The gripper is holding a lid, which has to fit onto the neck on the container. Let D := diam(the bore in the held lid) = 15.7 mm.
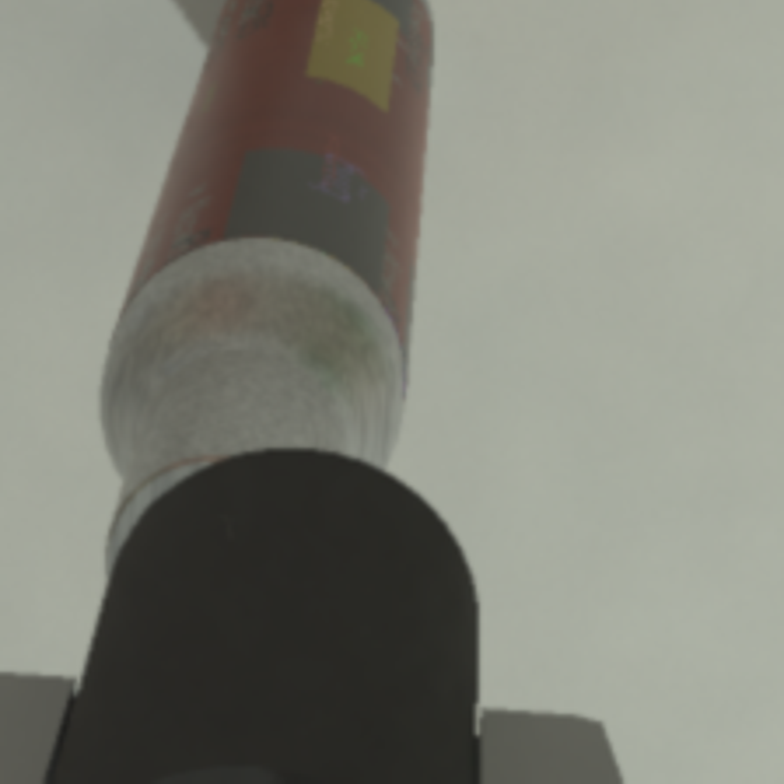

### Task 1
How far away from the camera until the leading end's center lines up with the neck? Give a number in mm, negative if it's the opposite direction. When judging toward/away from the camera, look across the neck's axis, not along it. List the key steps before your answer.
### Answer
Leading end at (291, 620), neck at (218, 564)
Gap along the axis ≈ 24.1 mm
Pushed straight on, it lands at (326, 387)
Its miss has a component of 192.2 px nearer to the camera
Scale that way ≈ 15.33 px/mm
Offset = 192.2 / 15.33 = 12.5 mm
So: 12.5

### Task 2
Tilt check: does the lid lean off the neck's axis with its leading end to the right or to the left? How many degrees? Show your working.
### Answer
Leading end at (291, 620)
10 mm back along its center line: (274, 747)
If it were straight, that would be at (273, 745)
The difference has a component of 0.8 px to the right
At about 21.01 px/mm, that's 0.8 / 21.01 = 0.0 mm
Its rear end leans asin(0.0 / 10) = 0° that way
So: 0 degrees

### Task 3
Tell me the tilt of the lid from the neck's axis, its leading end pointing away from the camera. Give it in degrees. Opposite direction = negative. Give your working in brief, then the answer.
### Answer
If it were straight, the lid would be seen about 33° from end-on
It's seen about 33° from end-on
Its rear end leans 33 - 33 = 0°
So: 0
